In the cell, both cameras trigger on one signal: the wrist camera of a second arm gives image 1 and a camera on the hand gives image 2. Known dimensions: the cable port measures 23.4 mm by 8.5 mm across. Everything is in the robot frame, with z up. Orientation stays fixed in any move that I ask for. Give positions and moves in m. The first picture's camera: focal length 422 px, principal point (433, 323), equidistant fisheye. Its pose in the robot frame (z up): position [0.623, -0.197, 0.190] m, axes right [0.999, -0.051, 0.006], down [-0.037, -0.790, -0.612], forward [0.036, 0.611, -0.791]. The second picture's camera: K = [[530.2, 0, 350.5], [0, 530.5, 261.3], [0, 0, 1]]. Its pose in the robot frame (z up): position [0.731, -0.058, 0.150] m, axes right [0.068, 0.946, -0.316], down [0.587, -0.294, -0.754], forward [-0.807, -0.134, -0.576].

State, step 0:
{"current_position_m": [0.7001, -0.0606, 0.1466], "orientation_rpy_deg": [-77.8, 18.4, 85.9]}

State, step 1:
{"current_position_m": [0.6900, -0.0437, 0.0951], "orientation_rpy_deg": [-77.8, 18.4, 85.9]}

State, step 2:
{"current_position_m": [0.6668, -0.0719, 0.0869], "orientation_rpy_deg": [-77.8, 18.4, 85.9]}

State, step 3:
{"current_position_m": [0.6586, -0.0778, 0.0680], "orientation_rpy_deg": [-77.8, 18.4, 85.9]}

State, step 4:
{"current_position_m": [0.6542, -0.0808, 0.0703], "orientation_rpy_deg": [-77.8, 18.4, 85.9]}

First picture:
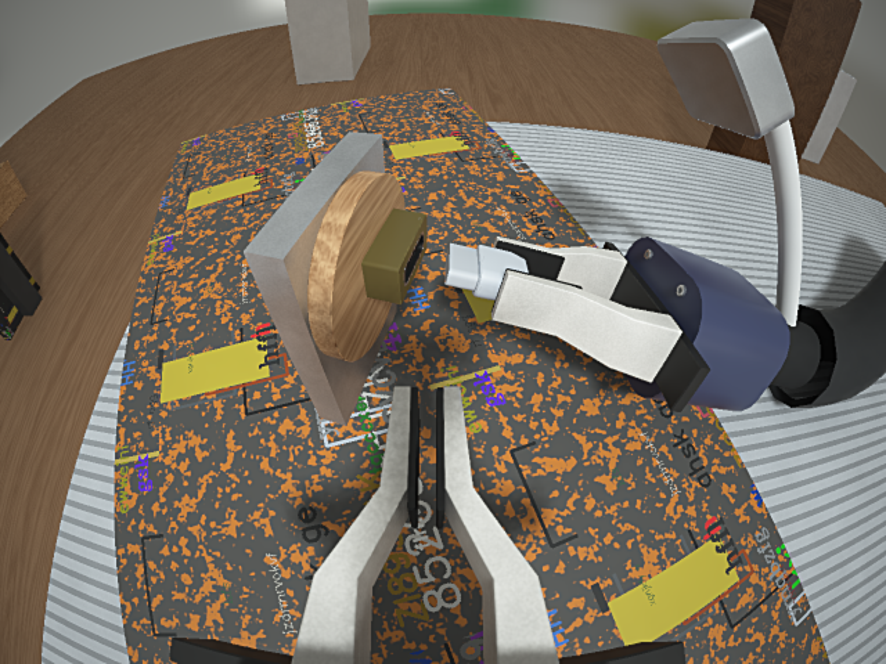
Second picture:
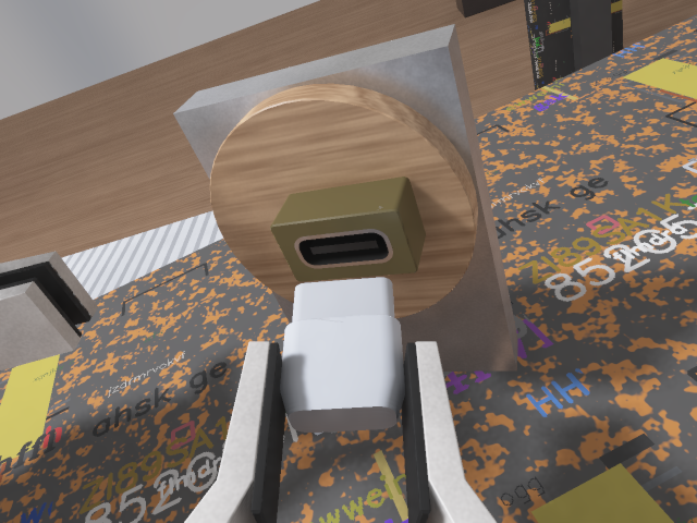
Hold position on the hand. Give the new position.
[0.6542, -0.0808, 0.0703]

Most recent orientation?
[-77.8, 18.4, 85.9]
